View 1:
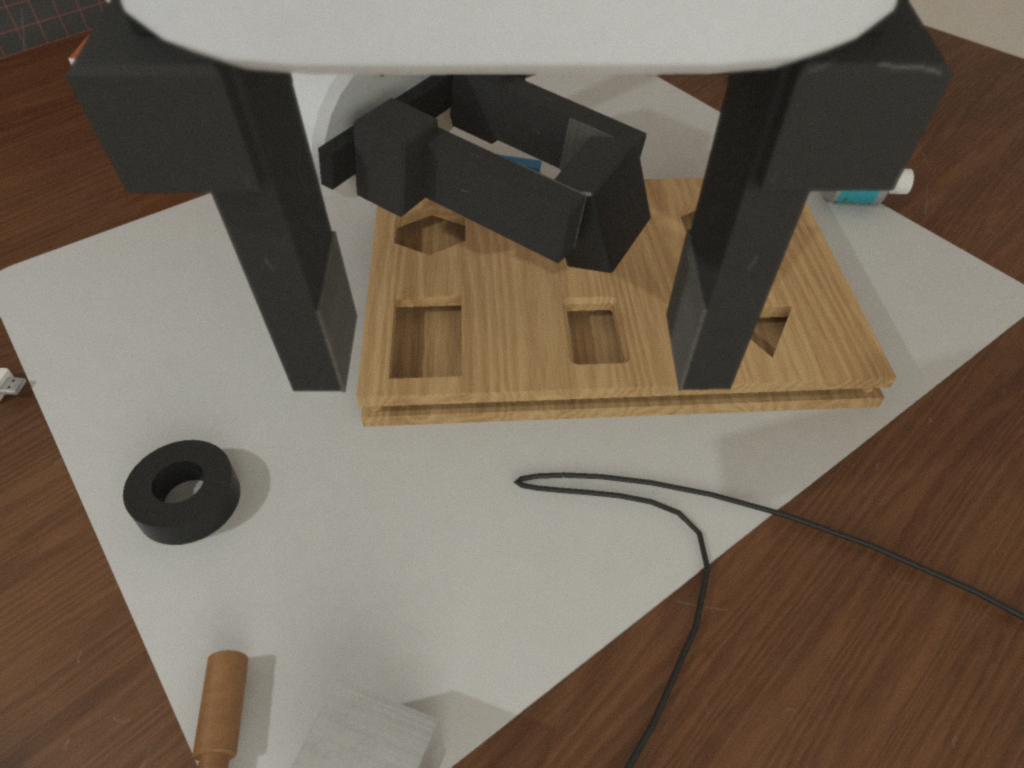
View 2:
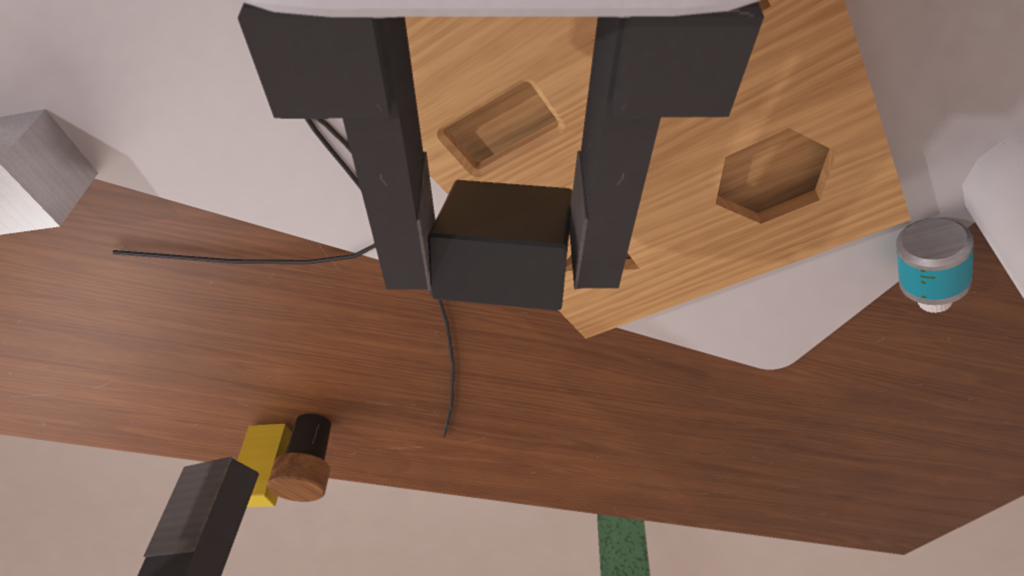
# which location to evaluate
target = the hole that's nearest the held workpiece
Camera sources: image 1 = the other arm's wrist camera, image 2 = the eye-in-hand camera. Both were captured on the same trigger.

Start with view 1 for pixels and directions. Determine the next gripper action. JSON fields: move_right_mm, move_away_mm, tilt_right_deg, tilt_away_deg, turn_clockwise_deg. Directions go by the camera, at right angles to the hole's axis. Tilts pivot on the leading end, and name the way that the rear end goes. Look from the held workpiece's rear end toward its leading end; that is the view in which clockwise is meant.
{"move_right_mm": -1.5, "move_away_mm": -4.8, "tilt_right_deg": 17, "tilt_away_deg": -1, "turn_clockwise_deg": -35}
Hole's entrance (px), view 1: (594, 329)
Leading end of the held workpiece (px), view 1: (609, 242)
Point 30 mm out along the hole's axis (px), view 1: (601, 273)
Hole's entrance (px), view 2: (500, 131)
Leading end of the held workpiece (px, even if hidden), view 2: (512, 213)
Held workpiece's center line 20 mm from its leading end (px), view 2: (503, 246)
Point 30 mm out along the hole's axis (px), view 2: (496, 189)
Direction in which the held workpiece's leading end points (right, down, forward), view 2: [0.13, -0.53, 0.84]
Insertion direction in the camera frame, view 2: [0.03, -0.74, 0.67]
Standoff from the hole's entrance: 41 mm
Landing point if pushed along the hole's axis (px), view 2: (515, 130)
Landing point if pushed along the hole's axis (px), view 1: (599, 321)
